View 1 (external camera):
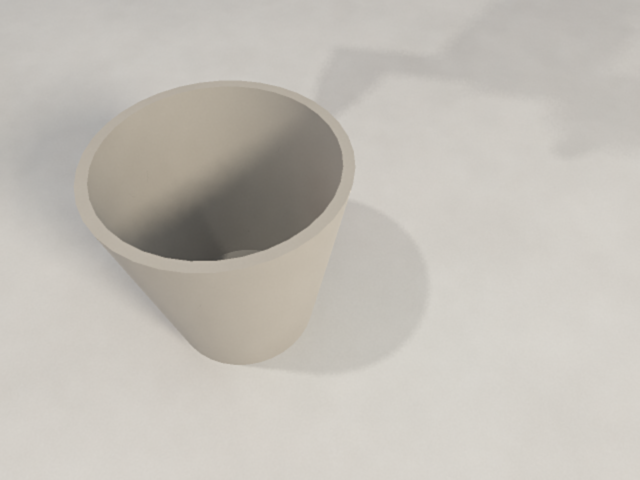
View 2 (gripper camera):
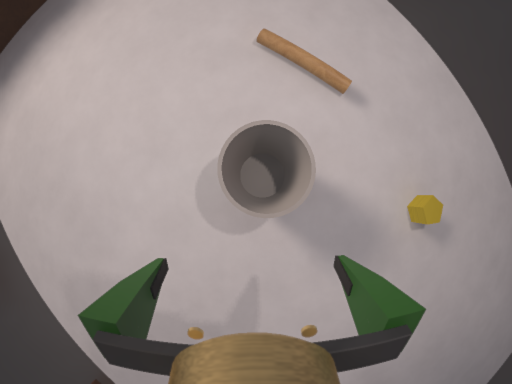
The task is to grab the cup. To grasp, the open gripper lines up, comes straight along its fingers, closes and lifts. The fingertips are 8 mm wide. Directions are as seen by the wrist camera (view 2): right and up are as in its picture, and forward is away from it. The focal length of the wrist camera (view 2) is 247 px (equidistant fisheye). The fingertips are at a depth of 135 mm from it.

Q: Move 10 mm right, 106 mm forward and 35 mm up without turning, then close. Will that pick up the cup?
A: No.

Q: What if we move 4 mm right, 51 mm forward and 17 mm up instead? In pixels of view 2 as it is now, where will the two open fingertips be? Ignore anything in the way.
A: (194, 224) and (319, 222)

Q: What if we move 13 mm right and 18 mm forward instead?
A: (196, 257) and (344, 252)
